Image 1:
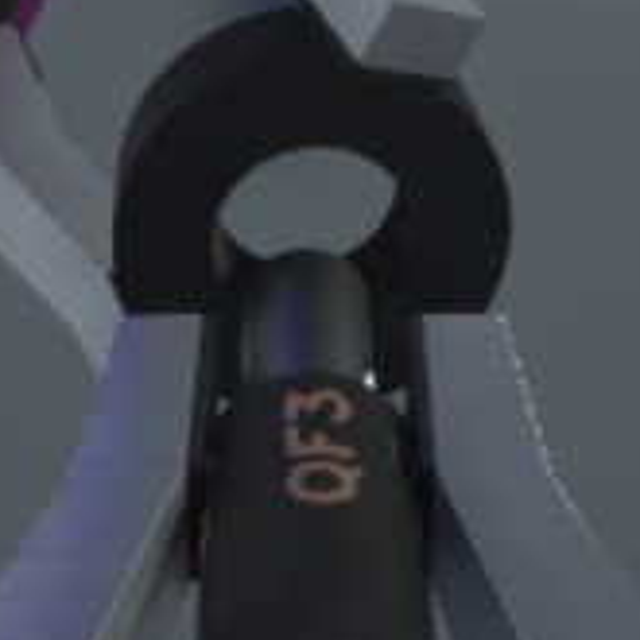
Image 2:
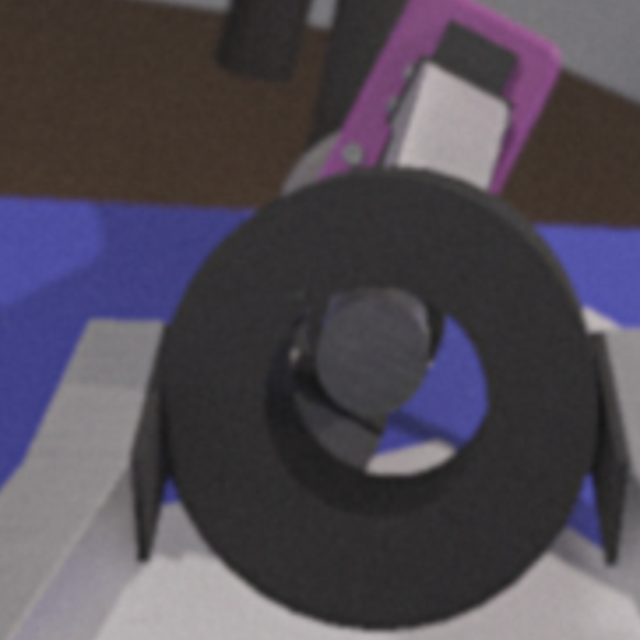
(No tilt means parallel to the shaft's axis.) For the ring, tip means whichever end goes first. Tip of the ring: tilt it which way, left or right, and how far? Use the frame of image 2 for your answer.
7° to the left

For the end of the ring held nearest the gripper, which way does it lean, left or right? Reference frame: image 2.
left

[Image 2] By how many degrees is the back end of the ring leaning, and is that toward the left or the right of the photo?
7°, toward the left.

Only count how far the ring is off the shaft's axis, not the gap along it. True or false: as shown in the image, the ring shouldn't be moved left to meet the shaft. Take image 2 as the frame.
False

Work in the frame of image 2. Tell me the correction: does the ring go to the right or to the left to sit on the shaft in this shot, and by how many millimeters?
To the left, 2.5 millimeters

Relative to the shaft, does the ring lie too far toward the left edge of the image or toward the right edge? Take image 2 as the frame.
It lies too far toward the right edge.
